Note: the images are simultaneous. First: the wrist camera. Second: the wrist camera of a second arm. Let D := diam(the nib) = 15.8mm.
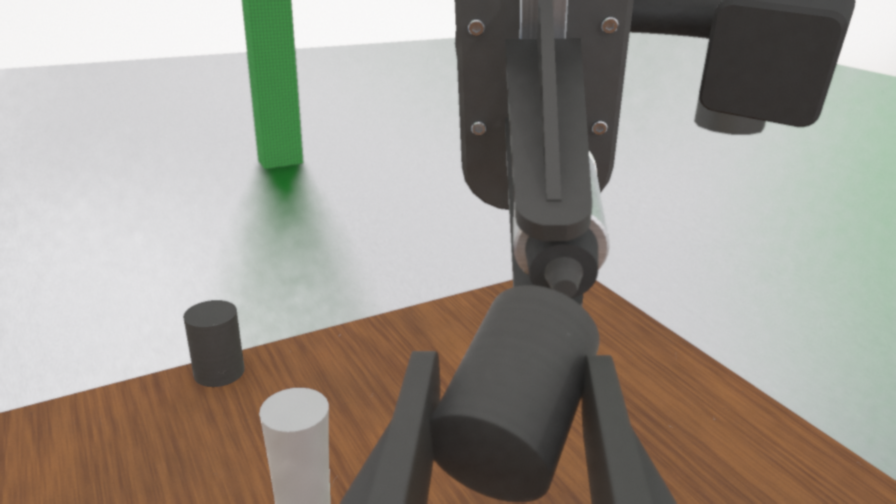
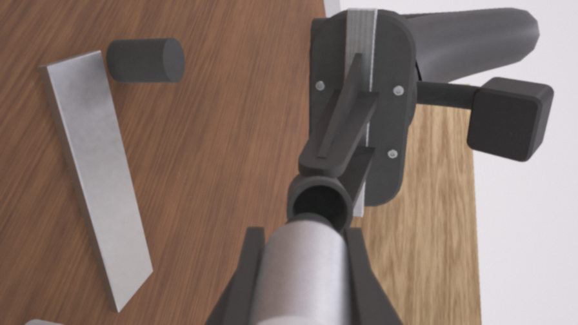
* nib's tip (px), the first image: (565, 289)
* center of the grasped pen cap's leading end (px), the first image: (543, 327)
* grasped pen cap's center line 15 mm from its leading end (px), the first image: (516, 389)
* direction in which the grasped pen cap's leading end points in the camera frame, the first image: [0.39, -0.62, 0.68]
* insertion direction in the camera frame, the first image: [0.08, -0.58, 0.81]
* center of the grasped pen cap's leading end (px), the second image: (320, 212)
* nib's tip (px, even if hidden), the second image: (309, 224)
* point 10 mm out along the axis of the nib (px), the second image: (311, 206)
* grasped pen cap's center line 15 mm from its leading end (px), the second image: (317, 203)
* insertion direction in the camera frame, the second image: [-0.09, 0.42, -0.90]
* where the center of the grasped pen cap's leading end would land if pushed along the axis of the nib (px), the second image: (318, 239)
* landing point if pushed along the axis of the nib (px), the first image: (541, 279)
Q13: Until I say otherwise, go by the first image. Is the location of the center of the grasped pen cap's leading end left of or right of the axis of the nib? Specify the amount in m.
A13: 0.0045 m left
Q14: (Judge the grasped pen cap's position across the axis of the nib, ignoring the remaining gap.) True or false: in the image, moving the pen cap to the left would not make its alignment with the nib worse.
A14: False
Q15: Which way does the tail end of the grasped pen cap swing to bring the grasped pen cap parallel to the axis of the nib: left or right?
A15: right
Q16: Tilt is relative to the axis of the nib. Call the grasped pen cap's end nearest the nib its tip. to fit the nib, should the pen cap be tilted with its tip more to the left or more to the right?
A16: left
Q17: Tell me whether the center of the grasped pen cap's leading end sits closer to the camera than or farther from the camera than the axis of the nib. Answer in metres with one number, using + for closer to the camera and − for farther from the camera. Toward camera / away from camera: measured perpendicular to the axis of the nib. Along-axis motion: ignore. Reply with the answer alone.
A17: 0.0028
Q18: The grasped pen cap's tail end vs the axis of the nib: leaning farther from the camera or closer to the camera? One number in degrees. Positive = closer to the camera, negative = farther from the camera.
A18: -4
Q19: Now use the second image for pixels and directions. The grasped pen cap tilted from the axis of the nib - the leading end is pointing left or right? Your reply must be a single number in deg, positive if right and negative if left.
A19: 4
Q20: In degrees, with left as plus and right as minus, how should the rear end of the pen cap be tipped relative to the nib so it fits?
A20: -4°
